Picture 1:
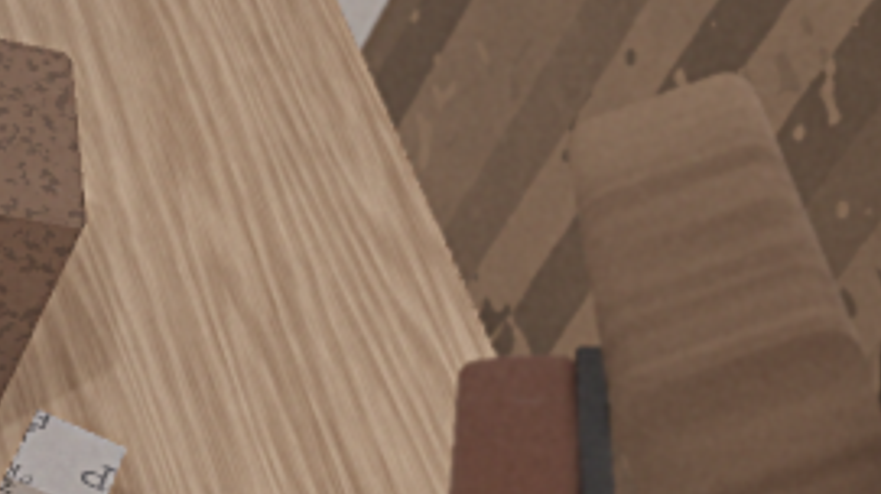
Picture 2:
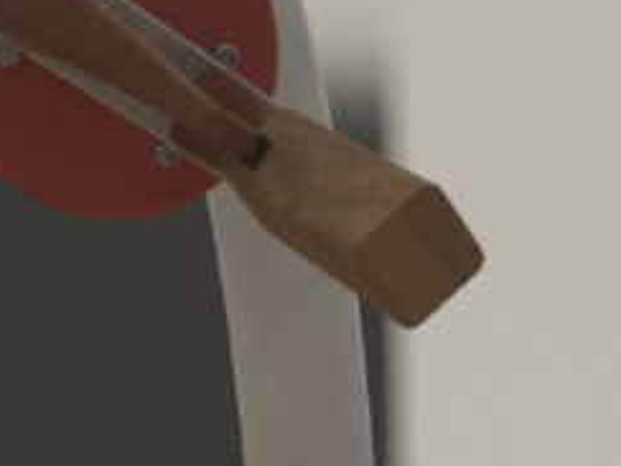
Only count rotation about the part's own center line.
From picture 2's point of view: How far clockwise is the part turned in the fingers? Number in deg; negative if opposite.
19
